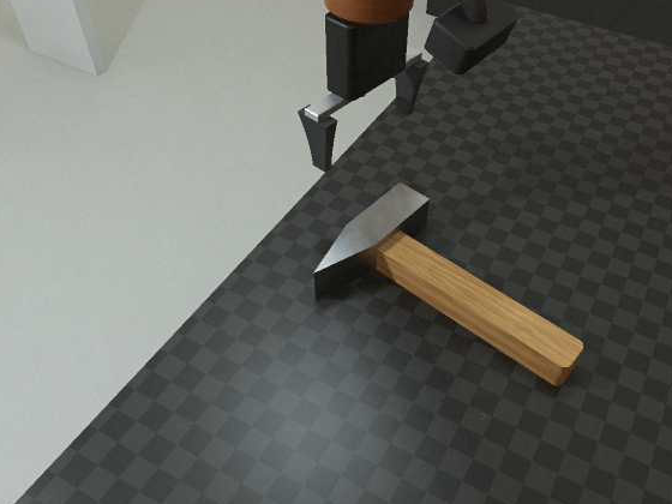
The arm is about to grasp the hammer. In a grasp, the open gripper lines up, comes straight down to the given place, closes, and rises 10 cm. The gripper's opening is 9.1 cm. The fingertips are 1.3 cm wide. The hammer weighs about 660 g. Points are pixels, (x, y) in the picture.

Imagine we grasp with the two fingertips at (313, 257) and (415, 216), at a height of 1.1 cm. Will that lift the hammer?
No
